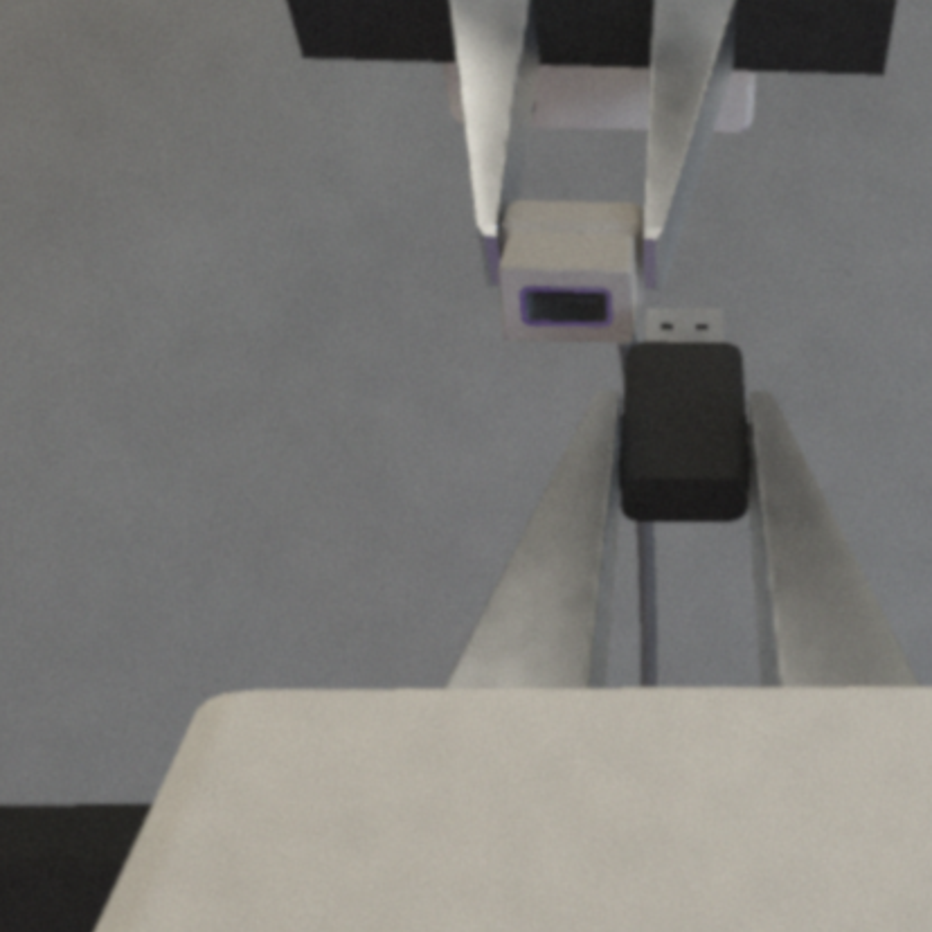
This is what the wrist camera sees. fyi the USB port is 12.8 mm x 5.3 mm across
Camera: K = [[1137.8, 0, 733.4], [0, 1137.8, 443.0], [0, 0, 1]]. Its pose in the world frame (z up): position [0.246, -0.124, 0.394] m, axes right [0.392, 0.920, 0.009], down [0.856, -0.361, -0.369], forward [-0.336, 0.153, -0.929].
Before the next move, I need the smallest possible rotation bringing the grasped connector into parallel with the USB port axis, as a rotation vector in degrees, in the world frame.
[-1, -3, 0]
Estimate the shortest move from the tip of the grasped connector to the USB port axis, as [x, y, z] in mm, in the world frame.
[-7.8, -16.9, 1.8]
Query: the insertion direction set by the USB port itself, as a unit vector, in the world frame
[-0.78, 0.30, -0.55]
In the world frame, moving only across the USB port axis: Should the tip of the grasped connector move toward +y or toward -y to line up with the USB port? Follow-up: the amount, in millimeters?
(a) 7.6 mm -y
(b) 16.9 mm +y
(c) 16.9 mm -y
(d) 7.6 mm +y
c
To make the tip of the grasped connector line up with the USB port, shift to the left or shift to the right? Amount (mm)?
18.7 mm left
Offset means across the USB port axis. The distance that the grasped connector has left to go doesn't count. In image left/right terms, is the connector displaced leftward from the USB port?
No
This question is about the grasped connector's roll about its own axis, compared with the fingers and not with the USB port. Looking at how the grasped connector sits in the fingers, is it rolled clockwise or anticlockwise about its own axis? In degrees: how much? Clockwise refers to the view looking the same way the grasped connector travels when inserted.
0°
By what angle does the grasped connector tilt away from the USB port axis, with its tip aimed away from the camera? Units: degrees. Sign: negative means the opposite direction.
-3
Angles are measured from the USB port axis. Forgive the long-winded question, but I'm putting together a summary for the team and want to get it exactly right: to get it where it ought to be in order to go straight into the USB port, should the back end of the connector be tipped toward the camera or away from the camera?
Toward
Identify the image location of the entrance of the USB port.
[566, 306]
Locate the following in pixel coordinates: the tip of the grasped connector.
[684, 319]
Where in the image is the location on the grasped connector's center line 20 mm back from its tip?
[684, 392]
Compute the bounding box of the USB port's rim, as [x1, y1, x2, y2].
[524, 291, 607, 322]
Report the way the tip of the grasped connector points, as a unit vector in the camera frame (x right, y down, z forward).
[-0.03, -0.62, 0.79]
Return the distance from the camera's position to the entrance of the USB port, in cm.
18.4 cm
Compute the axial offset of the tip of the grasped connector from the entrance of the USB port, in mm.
1.4
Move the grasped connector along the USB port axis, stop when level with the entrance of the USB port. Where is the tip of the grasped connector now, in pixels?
[684, 315]
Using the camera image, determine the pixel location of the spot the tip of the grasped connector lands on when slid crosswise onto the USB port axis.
[565, 310]
